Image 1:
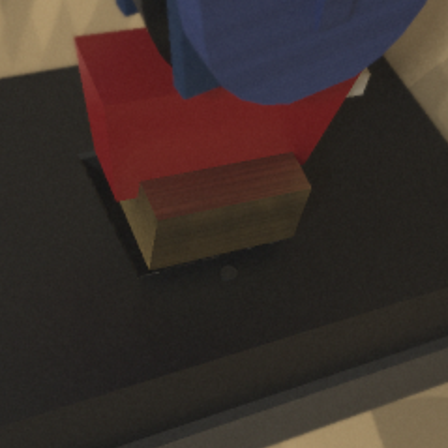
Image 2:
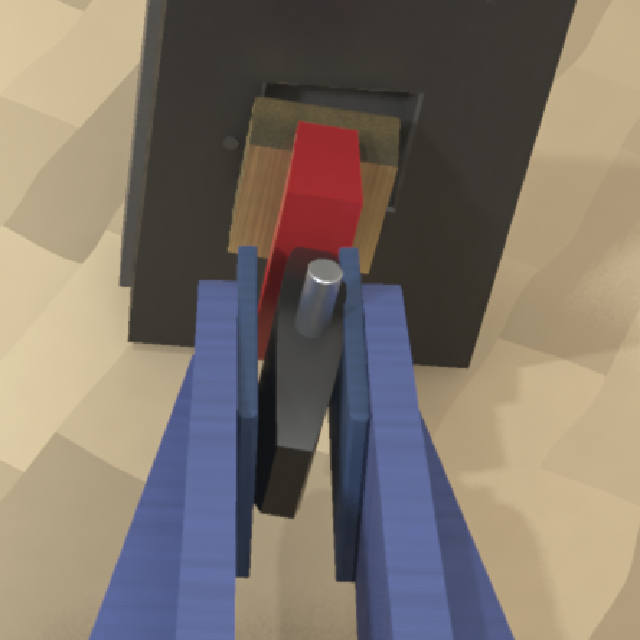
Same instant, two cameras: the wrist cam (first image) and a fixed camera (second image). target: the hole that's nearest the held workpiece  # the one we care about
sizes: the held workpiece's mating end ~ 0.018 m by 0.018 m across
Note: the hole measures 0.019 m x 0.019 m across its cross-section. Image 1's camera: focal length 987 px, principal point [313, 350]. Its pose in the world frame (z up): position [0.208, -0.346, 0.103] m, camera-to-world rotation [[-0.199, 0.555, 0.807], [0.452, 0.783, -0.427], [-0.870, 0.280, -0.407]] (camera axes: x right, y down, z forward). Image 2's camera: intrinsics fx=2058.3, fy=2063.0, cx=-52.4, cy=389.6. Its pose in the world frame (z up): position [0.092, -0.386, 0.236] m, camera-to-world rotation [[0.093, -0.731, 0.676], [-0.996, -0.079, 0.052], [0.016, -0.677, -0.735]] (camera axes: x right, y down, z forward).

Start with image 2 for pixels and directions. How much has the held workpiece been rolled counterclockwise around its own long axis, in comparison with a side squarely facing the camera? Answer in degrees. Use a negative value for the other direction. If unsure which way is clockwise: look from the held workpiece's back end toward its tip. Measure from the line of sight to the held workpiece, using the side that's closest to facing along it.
-6.3
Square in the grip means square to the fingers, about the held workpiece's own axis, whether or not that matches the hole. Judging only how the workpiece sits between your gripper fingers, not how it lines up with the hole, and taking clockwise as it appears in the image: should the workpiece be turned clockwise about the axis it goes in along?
No
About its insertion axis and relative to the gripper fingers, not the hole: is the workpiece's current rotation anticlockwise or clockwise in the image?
clockwise
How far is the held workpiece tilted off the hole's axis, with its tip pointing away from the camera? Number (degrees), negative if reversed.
+0.9
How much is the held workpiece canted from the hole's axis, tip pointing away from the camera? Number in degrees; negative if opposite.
+0.9
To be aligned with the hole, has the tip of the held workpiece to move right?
Yes
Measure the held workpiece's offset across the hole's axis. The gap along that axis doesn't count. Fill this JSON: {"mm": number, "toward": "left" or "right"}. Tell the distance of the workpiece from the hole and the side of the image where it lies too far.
{"mm": 2.1, "toward": "left"}
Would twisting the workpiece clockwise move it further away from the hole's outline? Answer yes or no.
Yes
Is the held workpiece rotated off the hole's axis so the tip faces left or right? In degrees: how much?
4.8 degrees right
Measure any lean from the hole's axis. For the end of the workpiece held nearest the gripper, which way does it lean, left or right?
left
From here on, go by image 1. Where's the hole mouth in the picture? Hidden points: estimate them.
[184, 195]
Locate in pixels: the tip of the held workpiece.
[194, 196]
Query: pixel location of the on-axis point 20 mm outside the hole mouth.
[202, 65]
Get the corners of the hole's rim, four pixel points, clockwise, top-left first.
[81, 156], [223, 126], [288, 234], [140, 273]
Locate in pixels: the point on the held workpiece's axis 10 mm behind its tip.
[206, 140]
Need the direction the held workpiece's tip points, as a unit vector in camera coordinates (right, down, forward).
[-0.24, 0.49, 0.84]
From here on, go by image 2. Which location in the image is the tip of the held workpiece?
[314, 158]
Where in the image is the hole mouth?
[331, 148]
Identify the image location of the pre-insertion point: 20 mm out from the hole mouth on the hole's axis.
[336, 256]
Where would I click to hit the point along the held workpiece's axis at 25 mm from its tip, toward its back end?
[302, 293]
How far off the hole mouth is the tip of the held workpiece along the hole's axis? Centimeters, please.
0.20 cm
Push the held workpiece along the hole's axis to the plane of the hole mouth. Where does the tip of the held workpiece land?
[314, 148]
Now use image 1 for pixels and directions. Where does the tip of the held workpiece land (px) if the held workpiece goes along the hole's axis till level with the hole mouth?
[192, 207]
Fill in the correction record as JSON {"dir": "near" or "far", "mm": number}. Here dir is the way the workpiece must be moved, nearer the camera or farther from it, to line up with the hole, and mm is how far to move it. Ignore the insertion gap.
{"dir": "far", "mm": 1.8}
